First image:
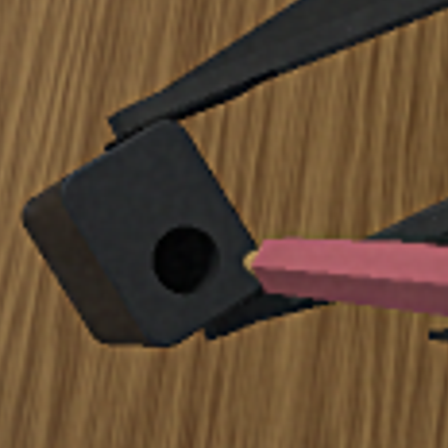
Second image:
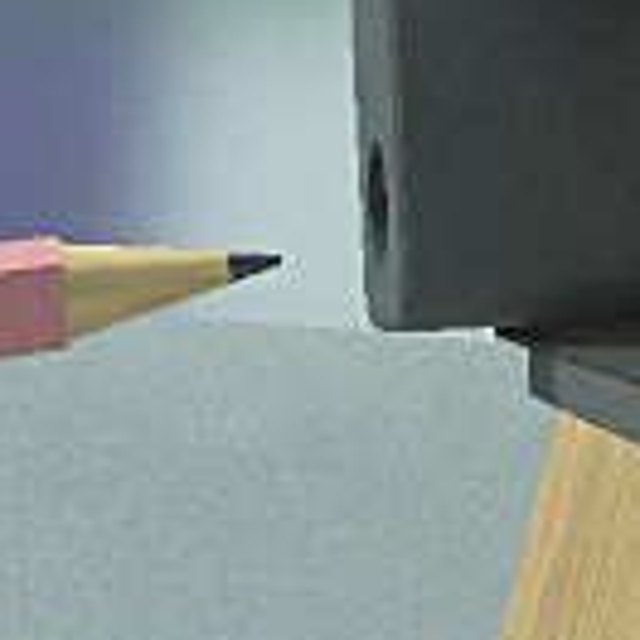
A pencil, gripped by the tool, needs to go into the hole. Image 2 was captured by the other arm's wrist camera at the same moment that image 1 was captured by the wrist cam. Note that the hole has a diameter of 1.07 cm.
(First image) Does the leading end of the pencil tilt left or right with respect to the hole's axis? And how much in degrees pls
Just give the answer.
left, 4 degrees
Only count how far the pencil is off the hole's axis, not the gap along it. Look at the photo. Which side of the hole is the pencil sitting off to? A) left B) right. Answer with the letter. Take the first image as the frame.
B
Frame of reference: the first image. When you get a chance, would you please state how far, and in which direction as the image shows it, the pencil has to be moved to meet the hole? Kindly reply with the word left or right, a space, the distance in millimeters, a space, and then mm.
left 7.0 mm
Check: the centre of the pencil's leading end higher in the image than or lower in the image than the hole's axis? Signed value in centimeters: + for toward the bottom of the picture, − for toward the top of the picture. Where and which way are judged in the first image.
+0.05
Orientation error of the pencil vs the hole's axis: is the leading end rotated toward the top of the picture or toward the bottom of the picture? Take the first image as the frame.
up
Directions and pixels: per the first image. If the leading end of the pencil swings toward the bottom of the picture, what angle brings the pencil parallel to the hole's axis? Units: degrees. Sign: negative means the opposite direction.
+4
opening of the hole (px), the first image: x=186, y=260
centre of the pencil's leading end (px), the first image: x=243, y=261
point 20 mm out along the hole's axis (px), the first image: x=214, y=254
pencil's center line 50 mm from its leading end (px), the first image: x=369, y=272
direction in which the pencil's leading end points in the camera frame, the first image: [-0.40, 0.02, 0.92]
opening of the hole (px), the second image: x=377, y=204
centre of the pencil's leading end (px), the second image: x=280, y=260
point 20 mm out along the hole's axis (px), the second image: x=130, y=216
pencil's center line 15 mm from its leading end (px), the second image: x=86, y=288
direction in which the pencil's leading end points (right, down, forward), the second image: [0.97, -0.12, 0.22]
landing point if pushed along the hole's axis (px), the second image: x=390, y=254
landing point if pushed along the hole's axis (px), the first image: x=230, y=264
